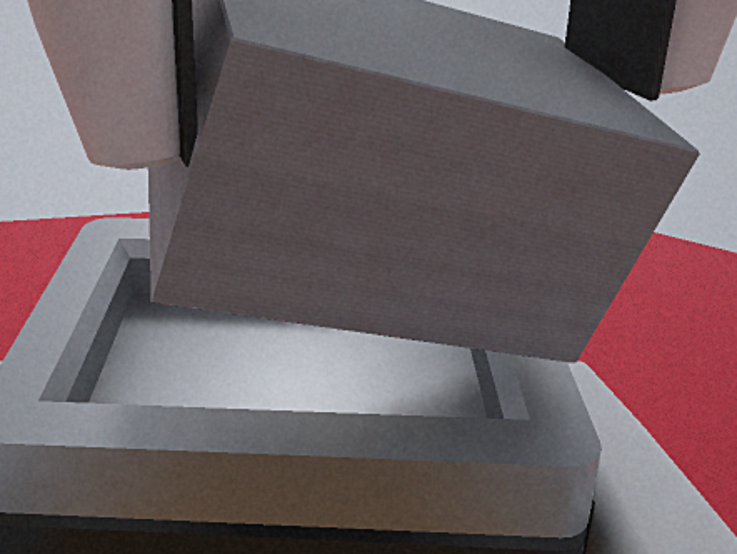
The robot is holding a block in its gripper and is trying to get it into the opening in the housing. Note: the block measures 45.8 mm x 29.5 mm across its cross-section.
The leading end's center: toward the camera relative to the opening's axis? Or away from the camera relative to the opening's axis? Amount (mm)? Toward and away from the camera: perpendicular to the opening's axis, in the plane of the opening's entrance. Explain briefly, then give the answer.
Leading end at (346, 249), opening at (289, 313)
Gap along the axis ≈ 11.3 mm
Pushed straight in, it lands at (343, 331)
Its miss has a component of 17.0 px toward the camera
Scale that way ≈ 4.83 px/mm
Offset = 17.0 / 4.83 = 3.5 mm
Answer: toward, 3.5 mm
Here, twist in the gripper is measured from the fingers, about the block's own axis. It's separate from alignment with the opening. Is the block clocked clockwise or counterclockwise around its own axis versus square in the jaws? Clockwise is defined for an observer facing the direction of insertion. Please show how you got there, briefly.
Across its leading end, its midline runs from (148, 214) to (518, 279)
Square in the fingers, that would run from (153, 239) to (501, 256)
So it's rolled about 11° clockwise
Answer: clockwise
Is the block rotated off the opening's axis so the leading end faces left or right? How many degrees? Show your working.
Leading end at (346, 249)
20 mm back along its center line: (409, 94)
If it were straight, that would be at (351, 82)
The difference has a component of 58.3 px right
At about 9.57 px/mm, that's 58.3 / 9.57 = 6.1 mm
Its back end leans asin(6.1 / 20) = 18° that way, so its leading end points left
Answer: left, 18 deg
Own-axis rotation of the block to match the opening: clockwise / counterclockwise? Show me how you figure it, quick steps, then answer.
Across its leading end, its midline runs from (148, 214) to (518, 279)
Matched to the opening, that would run from (153, 189) to (532, 306)
So it's rolled about 13° counterclockwise
Answer: clockwise
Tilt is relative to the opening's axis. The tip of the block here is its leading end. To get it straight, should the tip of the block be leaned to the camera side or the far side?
Lean it 2° to the camera side.
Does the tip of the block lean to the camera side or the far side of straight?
It leans to the far side, by 2°.
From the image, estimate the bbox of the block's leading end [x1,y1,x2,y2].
[146, 148, 574, 365]
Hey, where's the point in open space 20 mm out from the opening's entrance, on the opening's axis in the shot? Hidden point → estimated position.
(289, 165)
